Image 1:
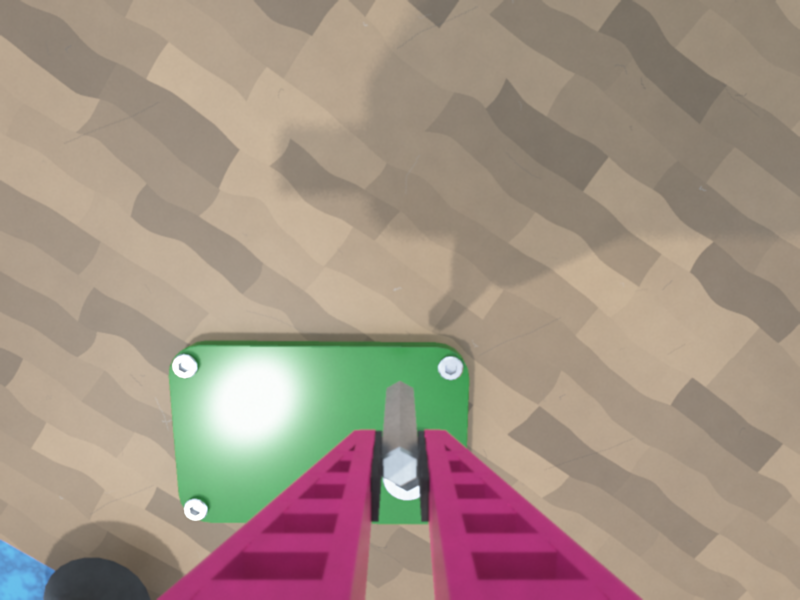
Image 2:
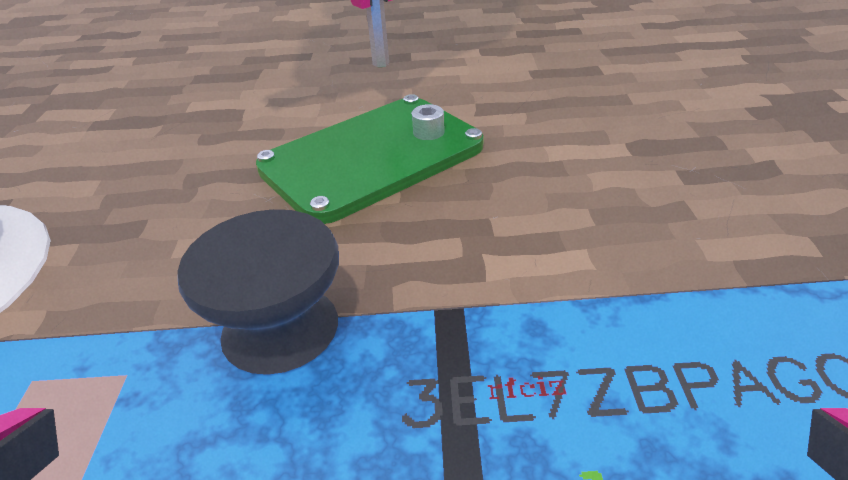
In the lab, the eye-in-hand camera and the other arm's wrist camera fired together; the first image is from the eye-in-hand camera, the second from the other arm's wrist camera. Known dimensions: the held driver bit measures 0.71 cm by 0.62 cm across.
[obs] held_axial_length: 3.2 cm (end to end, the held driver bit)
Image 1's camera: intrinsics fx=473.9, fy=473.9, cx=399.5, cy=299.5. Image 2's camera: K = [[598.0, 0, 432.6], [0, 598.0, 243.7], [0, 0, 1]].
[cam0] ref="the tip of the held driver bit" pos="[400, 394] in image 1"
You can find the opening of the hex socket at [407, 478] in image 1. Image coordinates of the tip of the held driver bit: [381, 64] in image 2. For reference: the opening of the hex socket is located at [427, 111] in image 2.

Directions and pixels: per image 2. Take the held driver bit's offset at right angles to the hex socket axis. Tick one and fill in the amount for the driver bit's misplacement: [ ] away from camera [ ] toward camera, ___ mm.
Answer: Away from camera, 22.1 mm
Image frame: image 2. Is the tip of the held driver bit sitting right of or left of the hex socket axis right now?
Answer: Left
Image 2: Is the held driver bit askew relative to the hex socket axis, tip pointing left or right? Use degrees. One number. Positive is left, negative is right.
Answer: 0
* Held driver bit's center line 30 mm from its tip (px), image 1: [400, 462]
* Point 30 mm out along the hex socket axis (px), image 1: [409, 560]
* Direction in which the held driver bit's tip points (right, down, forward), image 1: [0.00, -0.18, 0.98]
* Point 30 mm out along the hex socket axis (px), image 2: [423, 38]
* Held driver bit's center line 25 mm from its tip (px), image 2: [374, 3]
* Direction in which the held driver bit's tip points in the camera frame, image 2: [0.05, 0.77, 0.64]
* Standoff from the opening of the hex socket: 11.7 mm
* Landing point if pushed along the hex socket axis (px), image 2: [383, 90]
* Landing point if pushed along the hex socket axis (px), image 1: [400, 377]
